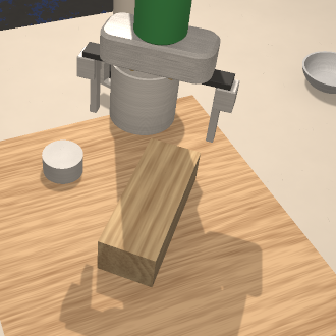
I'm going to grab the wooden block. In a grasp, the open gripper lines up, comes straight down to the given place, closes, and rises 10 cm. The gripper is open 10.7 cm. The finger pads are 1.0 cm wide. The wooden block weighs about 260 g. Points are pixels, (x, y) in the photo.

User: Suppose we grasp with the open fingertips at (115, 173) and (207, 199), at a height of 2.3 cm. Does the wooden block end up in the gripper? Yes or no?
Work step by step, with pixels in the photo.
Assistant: Way in: clear.
The fingers overlap it by 2.2 cm from their tips.
Width at the pads: 5.9 cm
Once gripped, the pads press on it head-on.
Weight: about 260 g
Center of mass: (151, 207), 3.3 cm horizontally from the middle of where it's gripped
The pads can hold that.
Answer: Yes
